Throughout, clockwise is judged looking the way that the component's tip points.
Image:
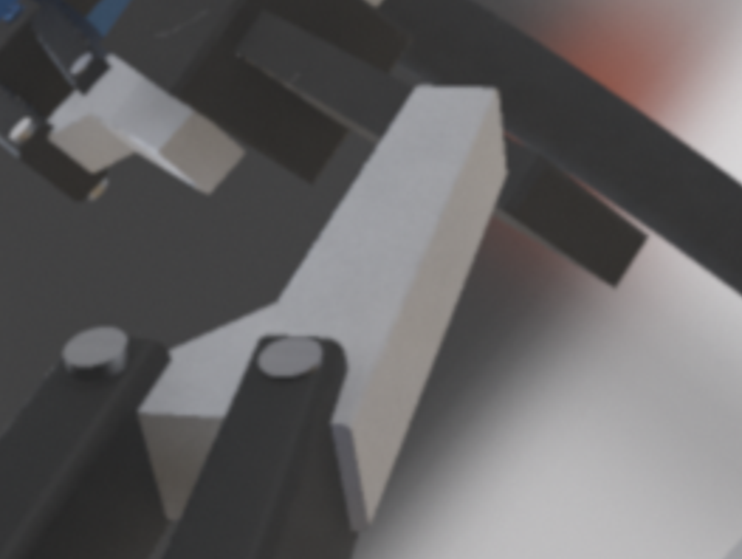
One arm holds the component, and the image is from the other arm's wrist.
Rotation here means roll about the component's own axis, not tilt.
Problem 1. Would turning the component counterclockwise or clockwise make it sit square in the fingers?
Counterclockwise
